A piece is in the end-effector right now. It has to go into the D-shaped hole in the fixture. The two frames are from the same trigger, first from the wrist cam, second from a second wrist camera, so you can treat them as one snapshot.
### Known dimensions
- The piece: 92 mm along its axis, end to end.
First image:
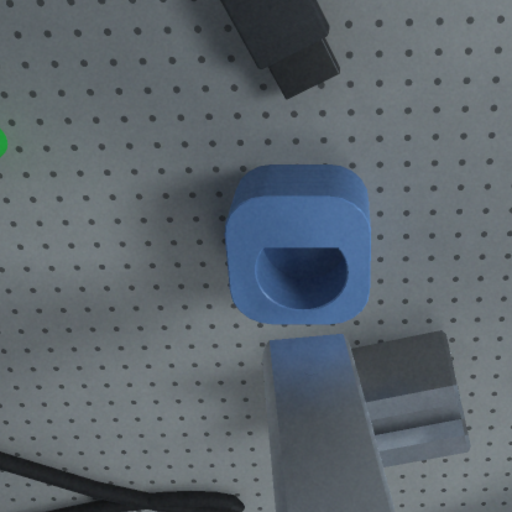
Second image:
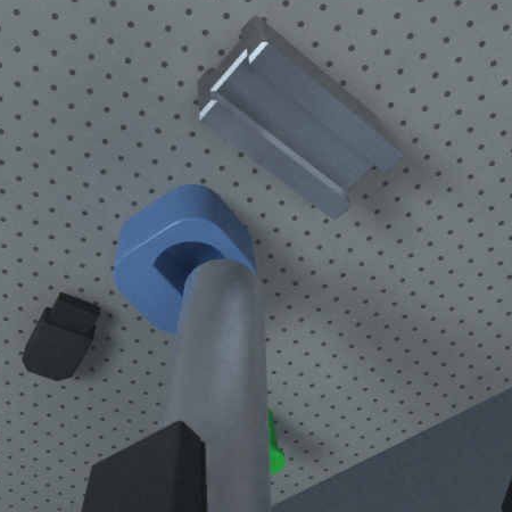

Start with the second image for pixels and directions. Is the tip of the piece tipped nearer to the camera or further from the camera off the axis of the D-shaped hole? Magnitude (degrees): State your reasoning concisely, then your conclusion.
Tip at (223, 293)
50 mm back along its center line: (215, 406)
If it were straight, that would be at (236, 425)
The difference has a component of 17.9 px nearer to the camera
At about 2.98 px/mm, that's 17.9 / 2.98 = 6.0 mm
Its tail end leans asin(6.0 / 50) = 7° that way, so its tip points further from the camera
Answer: Further, 7°
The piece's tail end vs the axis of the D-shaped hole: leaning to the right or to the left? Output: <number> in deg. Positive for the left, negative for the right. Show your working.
Tip at (223, 293)
50 mm back along its center line: (215, 406)
If it were straight, that would be at (236, 425)
The difference has a component of 19.8 px to the left
At about 4.23 px/mm, that's 19.8 / 4.23 = 4.7 mm
Its tail end leans asin(4.7 / 50) = 5° that way, so its tip points to the right
Answer: 5
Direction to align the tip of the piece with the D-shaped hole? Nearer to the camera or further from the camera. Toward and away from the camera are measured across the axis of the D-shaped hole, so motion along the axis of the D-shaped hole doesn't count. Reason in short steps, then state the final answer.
The second image: tip at (223, 293), D-shaped hole at (191, 274)
The first image: tip at (306, 355), D-shaped hole at (301, 272)
Let g be the gap along the axis, d the offset away from the second image's camera, and s the offset to the right in the second image
s ≈ 10.0 mm
In the second image it looks 5.9 mm out along the axis: 0.6 g + 0.8 d - 0.03 s = 5.9
In the first image it looks 22.8 mm out along the axis: 0.52 g - 0.38 d + 0.76 s = 22.8
Solving: g = 22.5 mm, d = -9.2 mm
Answer: Further
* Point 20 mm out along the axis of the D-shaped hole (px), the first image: (297, 310)
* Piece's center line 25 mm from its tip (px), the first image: (317, 417)
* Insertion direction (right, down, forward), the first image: [0.00, -0.50, 0.87]
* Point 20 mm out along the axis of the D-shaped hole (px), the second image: (192, 313)
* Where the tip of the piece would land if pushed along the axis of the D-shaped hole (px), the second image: (219, 251)
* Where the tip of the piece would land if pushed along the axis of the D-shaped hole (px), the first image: (310, 310)
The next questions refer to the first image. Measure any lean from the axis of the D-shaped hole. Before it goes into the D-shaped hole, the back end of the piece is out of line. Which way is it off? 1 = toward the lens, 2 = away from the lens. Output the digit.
1
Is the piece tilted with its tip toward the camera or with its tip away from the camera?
It's tilted 2° with its tip away from the camera.
